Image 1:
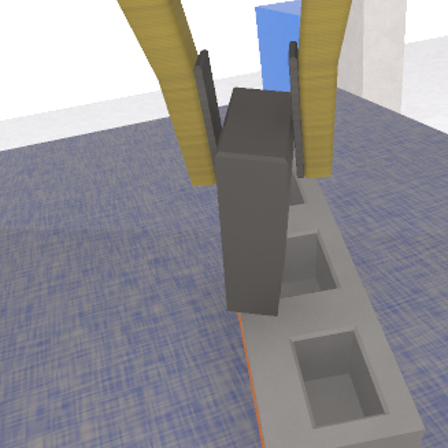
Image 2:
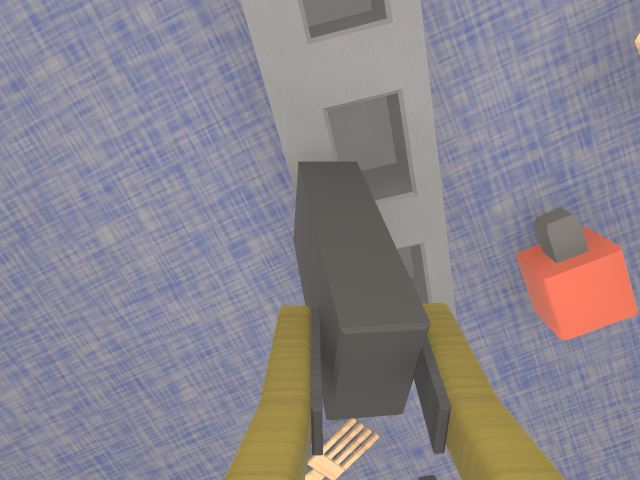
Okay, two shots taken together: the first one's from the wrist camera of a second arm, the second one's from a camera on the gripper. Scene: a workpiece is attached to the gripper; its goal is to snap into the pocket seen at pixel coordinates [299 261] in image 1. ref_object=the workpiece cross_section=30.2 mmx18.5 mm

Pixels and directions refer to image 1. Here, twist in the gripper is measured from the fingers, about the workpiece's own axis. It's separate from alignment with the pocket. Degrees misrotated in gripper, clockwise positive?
+5°
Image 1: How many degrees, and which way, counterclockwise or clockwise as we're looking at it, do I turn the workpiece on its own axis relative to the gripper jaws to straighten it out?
5 degrees counterclockwise
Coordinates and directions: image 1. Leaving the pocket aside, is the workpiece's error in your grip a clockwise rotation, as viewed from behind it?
Yes
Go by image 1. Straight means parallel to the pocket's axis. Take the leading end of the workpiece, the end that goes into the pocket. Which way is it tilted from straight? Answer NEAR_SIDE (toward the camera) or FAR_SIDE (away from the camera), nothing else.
FAR_SIDE
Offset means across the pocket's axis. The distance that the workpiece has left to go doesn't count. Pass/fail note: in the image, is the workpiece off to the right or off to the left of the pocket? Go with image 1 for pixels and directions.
Off to the left
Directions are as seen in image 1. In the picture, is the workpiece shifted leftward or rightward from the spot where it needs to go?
It's shifted leftward.
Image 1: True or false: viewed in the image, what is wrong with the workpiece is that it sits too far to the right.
False
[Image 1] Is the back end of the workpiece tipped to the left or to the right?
right
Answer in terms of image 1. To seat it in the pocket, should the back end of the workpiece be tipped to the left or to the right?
left
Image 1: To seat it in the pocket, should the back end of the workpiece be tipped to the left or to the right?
left
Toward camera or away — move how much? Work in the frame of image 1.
13.3 mm away from the camera.
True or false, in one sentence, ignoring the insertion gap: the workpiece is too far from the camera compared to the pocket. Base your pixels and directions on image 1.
False, it is not too far from the camera.
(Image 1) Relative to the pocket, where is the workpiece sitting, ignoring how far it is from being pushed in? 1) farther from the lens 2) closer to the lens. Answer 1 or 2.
2
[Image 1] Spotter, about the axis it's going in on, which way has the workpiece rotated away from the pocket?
Clockwise
